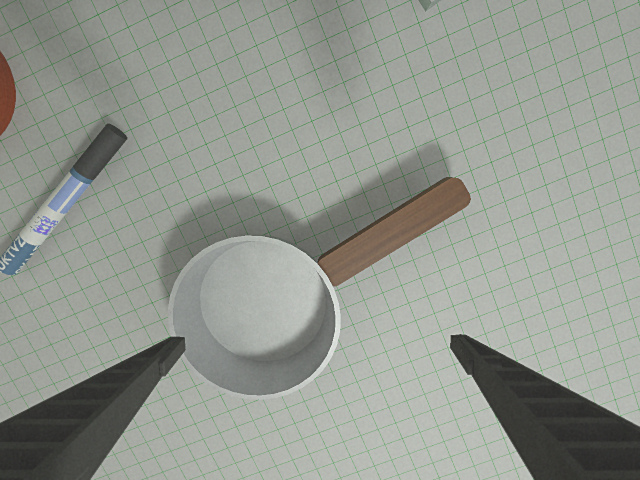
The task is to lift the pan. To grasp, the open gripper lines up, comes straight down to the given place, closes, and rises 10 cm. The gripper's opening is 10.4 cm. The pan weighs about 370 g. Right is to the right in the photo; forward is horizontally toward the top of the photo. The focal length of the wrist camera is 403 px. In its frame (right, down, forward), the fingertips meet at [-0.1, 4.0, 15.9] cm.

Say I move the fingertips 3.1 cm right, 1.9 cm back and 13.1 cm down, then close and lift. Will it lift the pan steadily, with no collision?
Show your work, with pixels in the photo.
Open fingertips: [293, 289] and [438, 287]
Their height above the table: 2.5 cm
Way in: clear.
The fingers overlap it by 1.6 cm from their tips.
Width at the pads: 0.8 cm
Once gripped, the pads press on it about 20° from head-on.
Weight: about 370 g
Center of mass: [270, 301], 4.8 cm horizontally from the middle of where it's gripped
That's more twist than the pads can resist.
Answer: No
